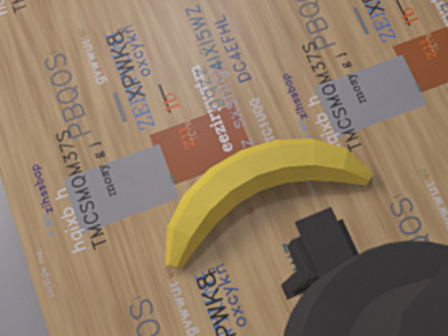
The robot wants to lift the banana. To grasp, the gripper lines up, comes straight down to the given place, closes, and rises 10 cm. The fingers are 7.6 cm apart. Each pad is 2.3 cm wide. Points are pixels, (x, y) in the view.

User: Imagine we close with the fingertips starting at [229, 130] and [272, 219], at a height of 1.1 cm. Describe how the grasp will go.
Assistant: It's held firmly, and lifts cleanly.
